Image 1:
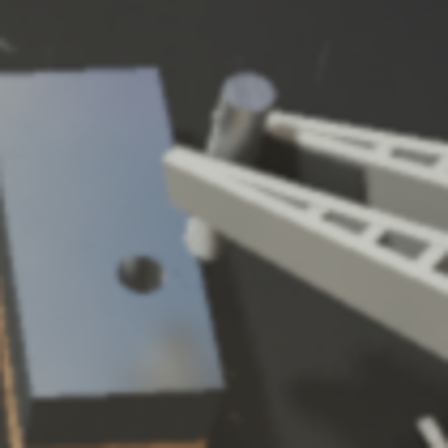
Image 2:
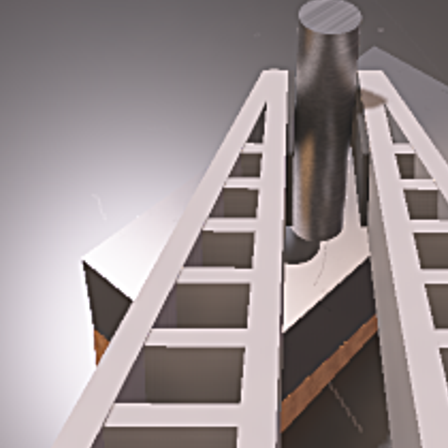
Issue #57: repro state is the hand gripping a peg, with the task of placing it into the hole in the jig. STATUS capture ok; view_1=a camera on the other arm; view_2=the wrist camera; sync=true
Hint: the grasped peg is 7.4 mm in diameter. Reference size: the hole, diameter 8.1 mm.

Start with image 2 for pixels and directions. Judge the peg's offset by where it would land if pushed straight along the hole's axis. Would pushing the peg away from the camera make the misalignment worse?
No

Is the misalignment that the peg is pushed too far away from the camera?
No
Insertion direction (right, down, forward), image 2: [-0.01, 0.77, 0.64]
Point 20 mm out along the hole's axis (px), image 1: (160, 199)

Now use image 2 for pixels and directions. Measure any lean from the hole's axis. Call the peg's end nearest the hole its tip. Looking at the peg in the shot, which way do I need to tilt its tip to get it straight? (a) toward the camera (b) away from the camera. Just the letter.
b

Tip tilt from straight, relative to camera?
2° toward the camera.
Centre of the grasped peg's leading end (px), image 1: (209, 241)
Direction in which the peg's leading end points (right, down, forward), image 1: [0.02, 0.58, 0.82]
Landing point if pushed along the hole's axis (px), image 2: (314, 289)
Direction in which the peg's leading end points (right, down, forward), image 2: [-0.04, 0.79, 0.61]
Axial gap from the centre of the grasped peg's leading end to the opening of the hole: 14.2 mm

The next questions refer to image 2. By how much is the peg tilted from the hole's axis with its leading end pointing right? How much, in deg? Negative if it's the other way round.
-1
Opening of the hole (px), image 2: (293, 243)
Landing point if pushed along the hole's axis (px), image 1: (193, 293)
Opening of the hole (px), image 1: (141, 274)
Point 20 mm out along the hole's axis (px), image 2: (295, 147)
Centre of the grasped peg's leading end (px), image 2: (316, 221)
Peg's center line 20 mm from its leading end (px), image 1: (231, 157)

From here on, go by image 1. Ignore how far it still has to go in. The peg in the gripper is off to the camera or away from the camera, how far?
To the camera, 1.1 mm.

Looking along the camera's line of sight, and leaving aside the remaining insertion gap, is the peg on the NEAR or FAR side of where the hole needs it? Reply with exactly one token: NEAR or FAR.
NEAR
